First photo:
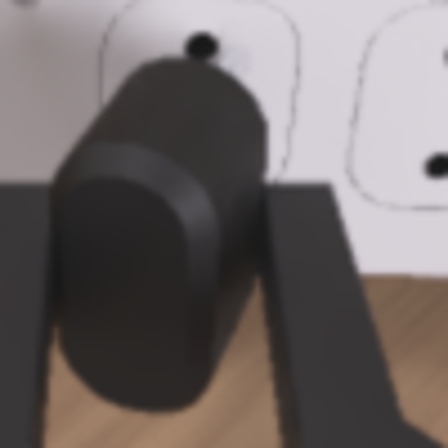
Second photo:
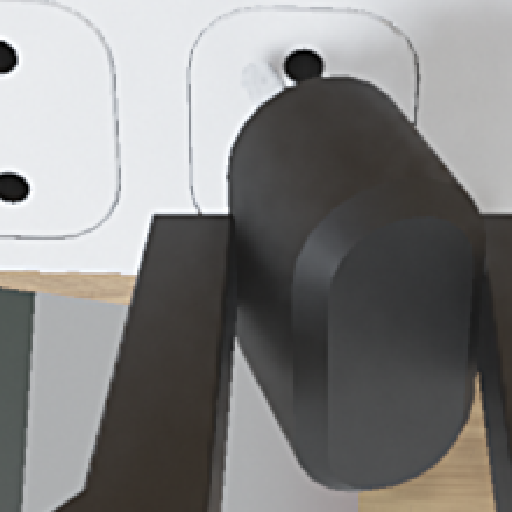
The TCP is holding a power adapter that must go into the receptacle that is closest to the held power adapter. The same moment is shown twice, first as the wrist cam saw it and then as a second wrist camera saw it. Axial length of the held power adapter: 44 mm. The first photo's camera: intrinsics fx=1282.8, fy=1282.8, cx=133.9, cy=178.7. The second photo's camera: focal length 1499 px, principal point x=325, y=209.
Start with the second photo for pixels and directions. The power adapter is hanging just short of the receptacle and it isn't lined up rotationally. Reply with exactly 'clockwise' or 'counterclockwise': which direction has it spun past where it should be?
counterclockwise
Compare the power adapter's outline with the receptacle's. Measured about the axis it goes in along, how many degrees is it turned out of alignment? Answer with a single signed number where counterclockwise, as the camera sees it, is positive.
+2 degrees
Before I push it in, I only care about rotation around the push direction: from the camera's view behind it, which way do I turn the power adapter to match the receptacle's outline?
Clockwise
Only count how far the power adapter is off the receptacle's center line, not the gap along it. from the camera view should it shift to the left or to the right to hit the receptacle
to the right
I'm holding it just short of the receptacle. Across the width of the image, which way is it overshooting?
To the left.
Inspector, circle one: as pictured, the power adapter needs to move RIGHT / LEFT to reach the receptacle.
Right
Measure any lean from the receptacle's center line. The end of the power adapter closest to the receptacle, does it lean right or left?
It leans left.
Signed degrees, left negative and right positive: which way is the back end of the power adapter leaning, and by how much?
+21°
